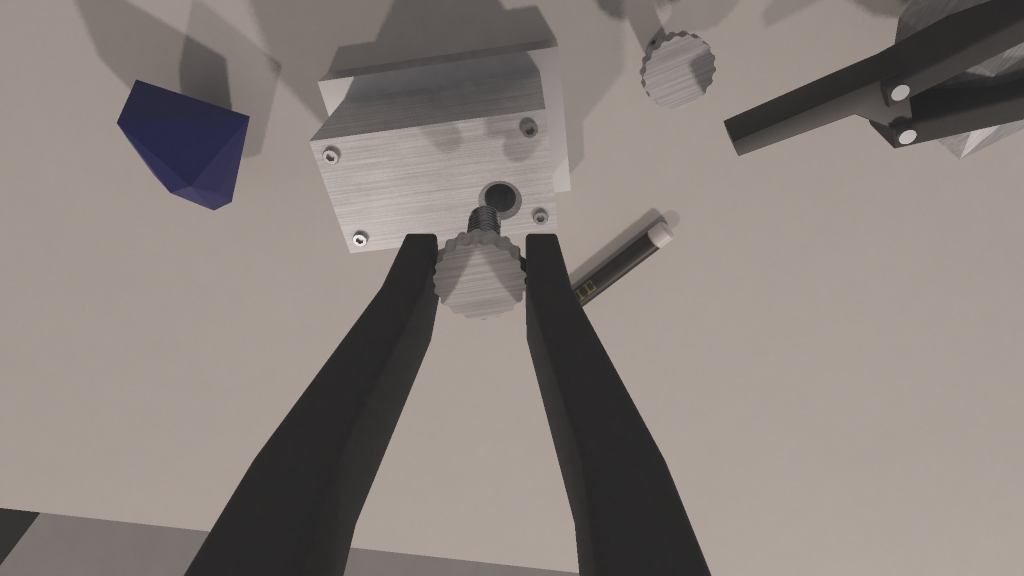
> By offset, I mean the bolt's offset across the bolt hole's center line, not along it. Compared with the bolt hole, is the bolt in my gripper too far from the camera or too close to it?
It's too close to the camera.

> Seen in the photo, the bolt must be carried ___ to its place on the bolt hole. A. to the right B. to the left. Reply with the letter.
A

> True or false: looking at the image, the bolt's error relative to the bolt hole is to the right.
False

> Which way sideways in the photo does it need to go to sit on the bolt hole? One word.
right
